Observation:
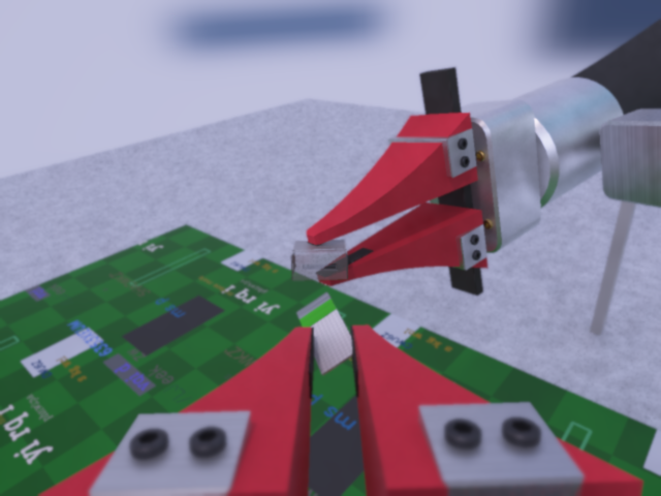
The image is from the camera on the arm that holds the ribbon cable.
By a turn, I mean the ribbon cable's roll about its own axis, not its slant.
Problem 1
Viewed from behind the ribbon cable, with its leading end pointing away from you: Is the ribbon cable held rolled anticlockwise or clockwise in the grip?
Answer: anticlockwise
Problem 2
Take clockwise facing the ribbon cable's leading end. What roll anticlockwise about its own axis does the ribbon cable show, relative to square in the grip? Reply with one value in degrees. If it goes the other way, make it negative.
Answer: -29
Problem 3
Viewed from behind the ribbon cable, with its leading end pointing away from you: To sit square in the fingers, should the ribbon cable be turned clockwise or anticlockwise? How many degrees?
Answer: 29° clockwise
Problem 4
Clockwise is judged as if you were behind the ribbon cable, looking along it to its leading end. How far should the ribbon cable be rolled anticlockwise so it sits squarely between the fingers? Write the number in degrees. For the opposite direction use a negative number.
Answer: -29
